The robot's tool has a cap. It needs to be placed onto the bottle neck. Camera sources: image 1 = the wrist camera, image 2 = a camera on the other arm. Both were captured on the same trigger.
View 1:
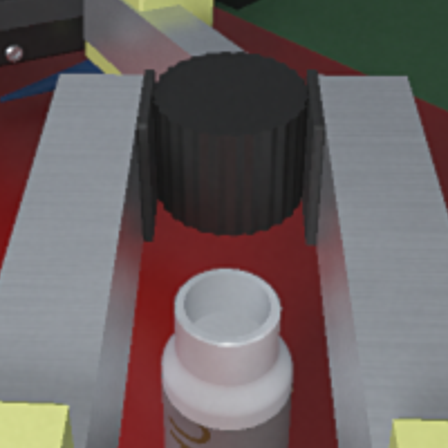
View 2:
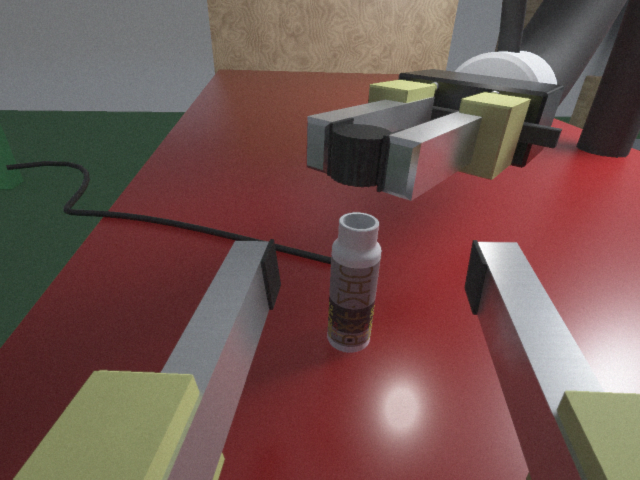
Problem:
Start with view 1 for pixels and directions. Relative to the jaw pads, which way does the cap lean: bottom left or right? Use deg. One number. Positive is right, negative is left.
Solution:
0
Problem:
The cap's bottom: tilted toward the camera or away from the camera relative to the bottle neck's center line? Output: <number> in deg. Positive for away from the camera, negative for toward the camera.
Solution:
1
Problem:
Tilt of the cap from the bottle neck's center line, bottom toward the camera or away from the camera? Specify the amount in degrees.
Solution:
Away, 1°
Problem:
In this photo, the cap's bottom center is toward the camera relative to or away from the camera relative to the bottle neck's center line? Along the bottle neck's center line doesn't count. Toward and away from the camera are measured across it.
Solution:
Away
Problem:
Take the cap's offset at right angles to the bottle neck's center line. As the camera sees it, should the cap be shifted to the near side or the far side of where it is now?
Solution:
the near side
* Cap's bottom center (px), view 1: (229, 187)
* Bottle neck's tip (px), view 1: (227, 304)
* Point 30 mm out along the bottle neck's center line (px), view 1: (228, 154)
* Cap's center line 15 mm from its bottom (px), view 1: (229, 106)
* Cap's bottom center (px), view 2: (357, 176)
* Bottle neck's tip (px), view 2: (359, 221)
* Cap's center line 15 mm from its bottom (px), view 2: (361, 138)
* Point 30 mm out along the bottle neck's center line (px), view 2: (365, 152)
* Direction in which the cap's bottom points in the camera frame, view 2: [-0.06, 0.86, 0.51]
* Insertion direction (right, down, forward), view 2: [-0.04, 0.85, 0.53]
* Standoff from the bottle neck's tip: 21 mm
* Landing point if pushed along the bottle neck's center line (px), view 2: (353, 224)
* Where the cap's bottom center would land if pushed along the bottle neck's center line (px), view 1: (228, 288)
